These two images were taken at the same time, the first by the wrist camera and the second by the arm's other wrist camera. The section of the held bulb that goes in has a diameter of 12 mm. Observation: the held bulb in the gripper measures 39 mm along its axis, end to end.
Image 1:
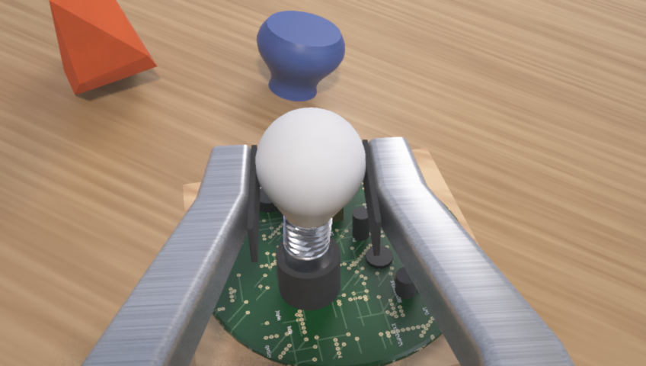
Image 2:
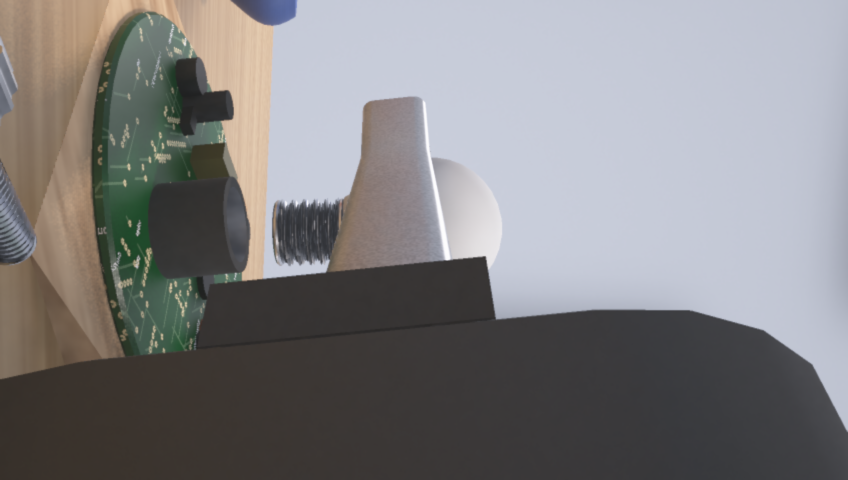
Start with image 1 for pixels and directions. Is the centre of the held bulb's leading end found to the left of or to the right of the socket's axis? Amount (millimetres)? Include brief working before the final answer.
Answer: Leading end at (306,244), socket at (308,253)
Gap along the axis ≈ 7.7 mm
Pushed straight in, it lands at (307,264)
Its miss has a component of 1.0 px to the left
Scale that way ≈ 3.8 px/mm
Offset = 1.0 / 3.8 = 0.3 mm
=> 0.3 mm left
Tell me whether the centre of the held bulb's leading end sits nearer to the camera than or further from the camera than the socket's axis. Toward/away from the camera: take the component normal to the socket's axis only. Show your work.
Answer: Image 1: leading end at (306,244), socket at (308,253)
Image 2: leading end at (277,232), socket at (237,224)
Let g be the gap along the axis, d the offset away from image 1's camera, and s the offset to the right in image 1
s ≈ -0.3 mm
In image 1 it looks 2.4 mm out along the axis: 0.68 g + 0.74 d = 2.4
In image 2 it looks 6.7 mm out along the axis: 0.97 g + 0.19 d + 0.15 s = 6.7
Solving: g = 7.7 mm, d = -3.8 mm
=> nearer
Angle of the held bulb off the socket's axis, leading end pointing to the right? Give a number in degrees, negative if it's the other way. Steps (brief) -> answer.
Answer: Leading end at (306,244)
30 mm back along its center line: (311,152)
If it were straight, that would be at (301,151)
The difference has a component of 10.1 px to the right
At about 4.48 px/mm, that's 10.1 / 4.48 = 2.3 mm
Its back end leans asin(2.3 / 30) = 4° that way, so its leading end points to the left
=> -4
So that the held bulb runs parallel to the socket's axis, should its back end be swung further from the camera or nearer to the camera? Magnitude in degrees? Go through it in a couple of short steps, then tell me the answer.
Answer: Leading end at (306,244)
30 mm back along its center line: (311,152)
If it were straight, that would be at (301,151)
The difference has a component of 0.9 px nearer to the camera
At about 2.79 px/mm, that's 0.9 / 2.79 = 0.3 mm
Its back end leans asin(0.3 / 30) = 1° that way, so its leading end points further from the camera
=> 1° further
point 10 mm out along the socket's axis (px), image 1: (306,227)
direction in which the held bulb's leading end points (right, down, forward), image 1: [-0.05, 0.75, 0.66]
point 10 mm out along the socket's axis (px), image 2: (292,219)
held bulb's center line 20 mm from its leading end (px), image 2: (391,229)
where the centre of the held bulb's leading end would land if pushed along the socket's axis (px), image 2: (234,237)
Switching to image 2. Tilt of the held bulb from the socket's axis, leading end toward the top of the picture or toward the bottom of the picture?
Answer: up
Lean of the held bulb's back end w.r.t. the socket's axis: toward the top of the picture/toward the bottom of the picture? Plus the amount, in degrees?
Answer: 4° down
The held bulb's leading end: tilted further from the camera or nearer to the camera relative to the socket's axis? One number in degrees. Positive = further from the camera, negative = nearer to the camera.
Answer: -2
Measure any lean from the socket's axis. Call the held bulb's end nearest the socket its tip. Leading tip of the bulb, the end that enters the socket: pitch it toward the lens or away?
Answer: Away
